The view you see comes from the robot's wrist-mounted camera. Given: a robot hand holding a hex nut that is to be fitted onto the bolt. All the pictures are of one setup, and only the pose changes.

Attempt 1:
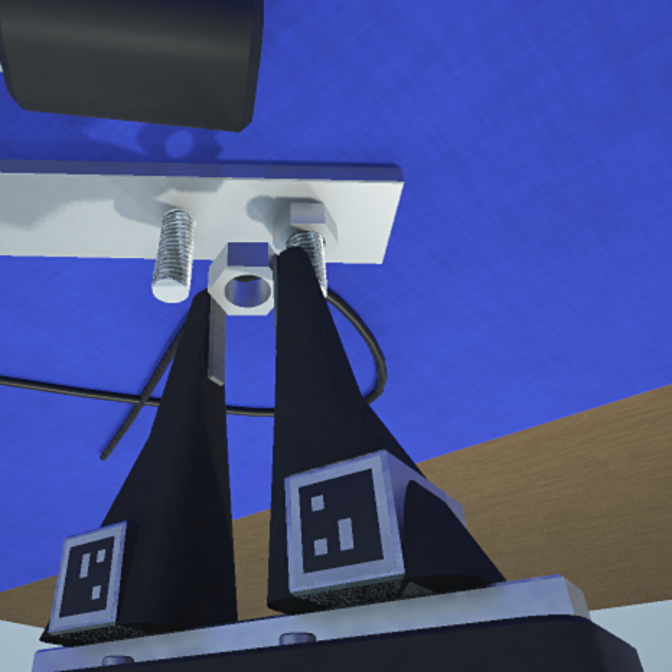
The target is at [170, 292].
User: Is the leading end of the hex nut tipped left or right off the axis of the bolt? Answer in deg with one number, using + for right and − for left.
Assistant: -1

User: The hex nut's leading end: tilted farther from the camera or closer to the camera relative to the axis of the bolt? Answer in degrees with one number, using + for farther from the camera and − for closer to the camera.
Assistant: 4

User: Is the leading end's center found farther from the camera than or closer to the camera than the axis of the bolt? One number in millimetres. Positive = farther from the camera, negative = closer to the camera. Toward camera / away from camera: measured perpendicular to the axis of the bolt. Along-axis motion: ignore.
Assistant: -14
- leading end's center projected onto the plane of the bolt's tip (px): [247, 260]
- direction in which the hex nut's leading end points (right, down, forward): [-0.01, -0.74, 0.68]

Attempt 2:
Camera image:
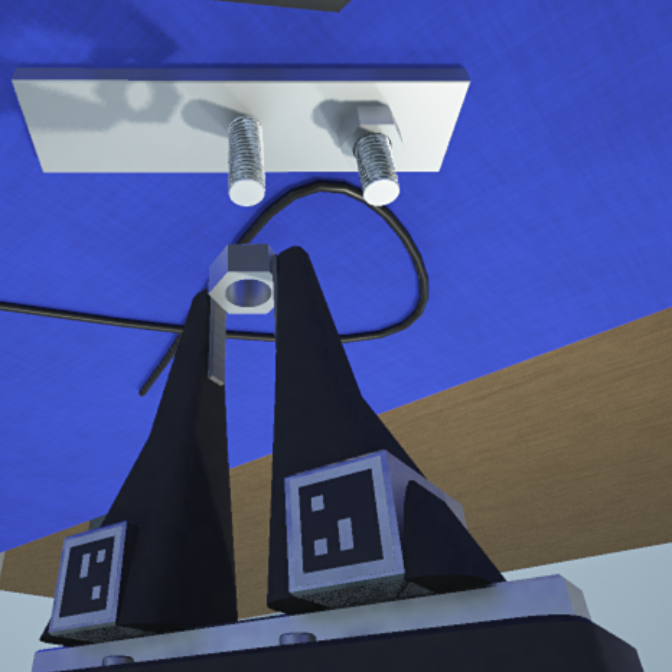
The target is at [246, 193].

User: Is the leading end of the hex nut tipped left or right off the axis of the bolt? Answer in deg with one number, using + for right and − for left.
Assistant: 0

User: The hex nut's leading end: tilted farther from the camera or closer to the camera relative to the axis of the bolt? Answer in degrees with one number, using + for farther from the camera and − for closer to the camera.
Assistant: 0

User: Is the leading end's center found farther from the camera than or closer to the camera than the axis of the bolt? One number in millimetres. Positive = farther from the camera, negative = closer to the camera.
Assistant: 0
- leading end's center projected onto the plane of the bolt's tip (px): [245, 192]
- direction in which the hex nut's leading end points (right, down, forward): [-0.02, -0.81, 0.58]
